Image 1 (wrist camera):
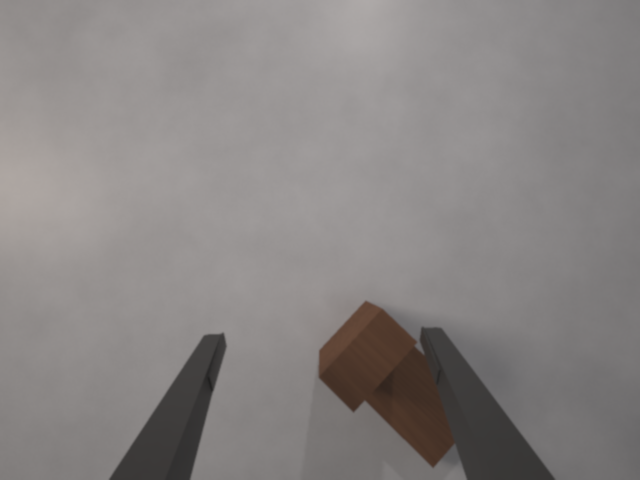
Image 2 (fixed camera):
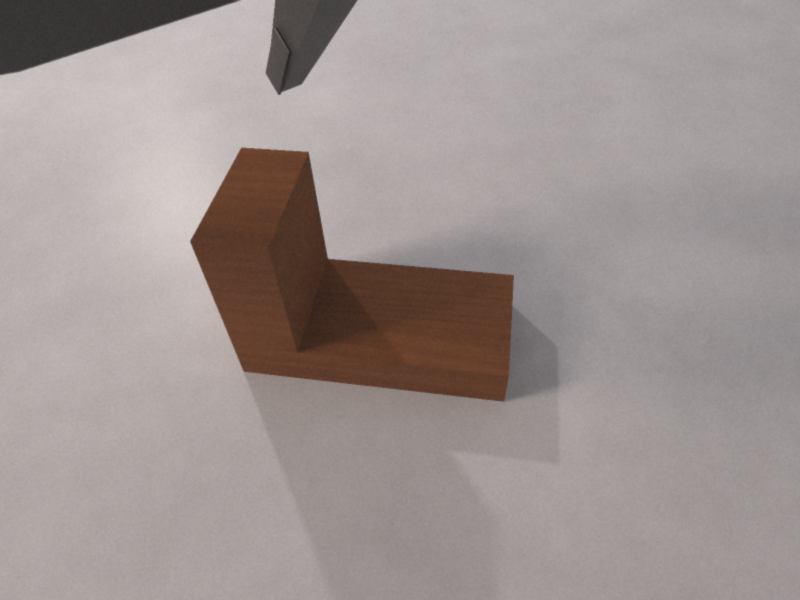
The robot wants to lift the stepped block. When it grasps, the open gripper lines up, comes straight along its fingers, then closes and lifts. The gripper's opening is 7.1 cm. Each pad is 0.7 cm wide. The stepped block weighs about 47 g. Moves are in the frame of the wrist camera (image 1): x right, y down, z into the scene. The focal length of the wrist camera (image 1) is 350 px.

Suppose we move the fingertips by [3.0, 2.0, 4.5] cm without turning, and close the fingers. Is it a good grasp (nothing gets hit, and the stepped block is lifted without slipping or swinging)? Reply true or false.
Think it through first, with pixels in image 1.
Open fingertips: [311, 353] and [455, 349]
Their height above the table: 2.9 cm
Way in: clear.
The fingers overlap it by 3.3 cm from their tips.
Width at the pads: 3.5 cm
Once gripped, the pads press on it about 10° from head-on.
Weight: about 47 g
Center of mass: [383, 367]
The pads can hold that.
Answer: true
